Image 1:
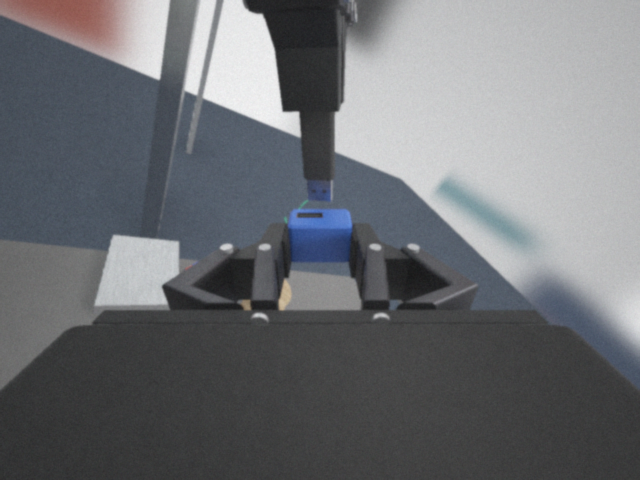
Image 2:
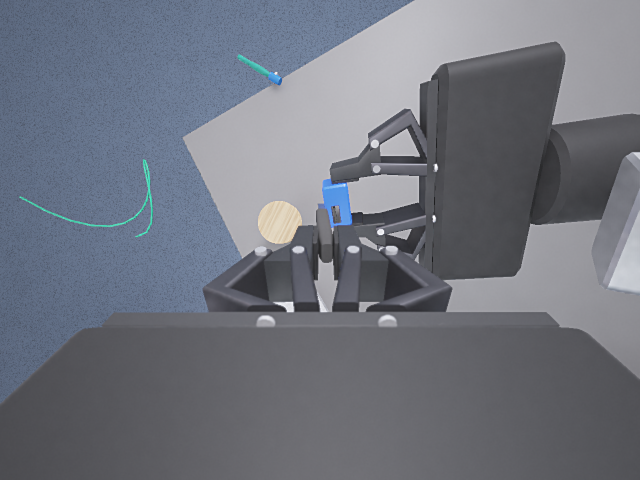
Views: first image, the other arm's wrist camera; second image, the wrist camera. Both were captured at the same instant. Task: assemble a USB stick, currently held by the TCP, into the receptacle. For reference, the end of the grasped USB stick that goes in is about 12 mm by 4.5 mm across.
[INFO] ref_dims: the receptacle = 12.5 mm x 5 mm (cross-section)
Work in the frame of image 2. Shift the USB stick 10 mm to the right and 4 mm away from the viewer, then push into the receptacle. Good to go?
No. Swing the USB stick's rear end 4.0 degrees to the left, pivoting on its leading end. Turn it 8.4 degrees anticlockwise, as seen from its rear end. Then make that move, and slide it straight in.
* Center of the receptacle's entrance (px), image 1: (309, 215)
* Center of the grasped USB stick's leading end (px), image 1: (320, 199)
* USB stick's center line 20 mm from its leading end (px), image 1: (318, 161)
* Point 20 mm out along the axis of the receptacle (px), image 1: (308, 175)
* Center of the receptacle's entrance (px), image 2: (336, 214)
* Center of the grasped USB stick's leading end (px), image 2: (321, 211)
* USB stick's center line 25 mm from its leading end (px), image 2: (323, 227)
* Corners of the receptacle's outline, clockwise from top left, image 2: (331, 206), (338, 205), (341, 222), (333, 223)
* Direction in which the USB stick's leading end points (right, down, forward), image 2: [-0.05, -0.47, 0.88]
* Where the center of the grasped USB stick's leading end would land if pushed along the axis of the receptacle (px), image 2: (321, 209)
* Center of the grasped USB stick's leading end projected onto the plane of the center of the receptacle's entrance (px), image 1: (320, 205)
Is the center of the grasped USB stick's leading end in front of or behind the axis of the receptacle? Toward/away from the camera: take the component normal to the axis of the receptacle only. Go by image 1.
Behind
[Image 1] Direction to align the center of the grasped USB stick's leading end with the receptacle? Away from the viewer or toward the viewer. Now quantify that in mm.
10 mm toward
